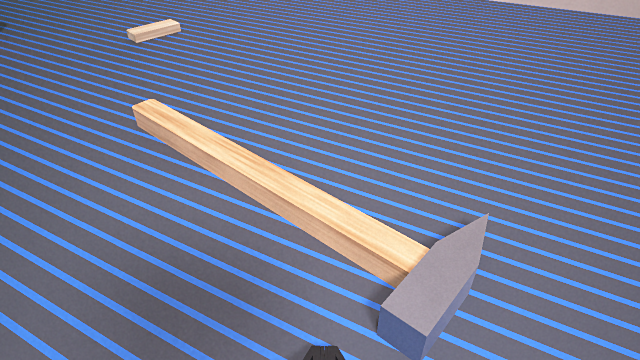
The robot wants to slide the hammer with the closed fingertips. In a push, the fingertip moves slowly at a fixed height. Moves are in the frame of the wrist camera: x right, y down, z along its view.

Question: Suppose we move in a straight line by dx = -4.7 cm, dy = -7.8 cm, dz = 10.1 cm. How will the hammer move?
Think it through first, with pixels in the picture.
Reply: The push goes from (324, 354) to (248, 164).
In the picture, it goes mostly up.
The center of mass is at (397, 261). Projected to the push's height, it's at (396, 268).
The push's line passes left of the center of mass.
Pushing up, left of the center of mass, turns it clockwise.
Answer: It slides, and turns clockwise by about 10° (seen from above).

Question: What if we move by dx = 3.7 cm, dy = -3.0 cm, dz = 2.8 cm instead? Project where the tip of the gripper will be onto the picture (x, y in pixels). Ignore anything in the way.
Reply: (403, 264)

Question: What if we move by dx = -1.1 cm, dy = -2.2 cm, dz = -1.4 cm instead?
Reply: (295, 308)

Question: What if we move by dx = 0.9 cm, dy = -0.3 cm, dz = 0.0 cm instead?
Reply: (346, 346)
